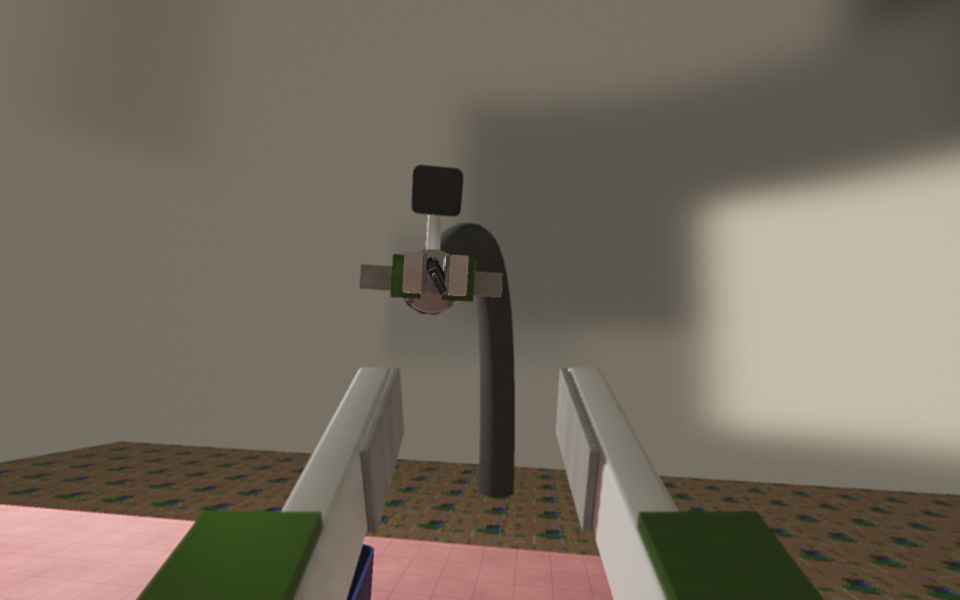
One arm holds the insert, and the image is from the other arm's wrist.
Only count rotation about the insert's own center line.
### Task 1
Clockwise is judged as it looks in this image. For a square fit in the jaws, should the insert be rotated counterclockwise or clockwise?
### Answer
Clockwise
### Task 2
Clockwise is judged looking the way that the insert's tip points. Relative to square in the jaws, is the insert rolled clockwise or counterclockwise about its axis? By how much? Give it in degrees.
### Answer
31° clockwise
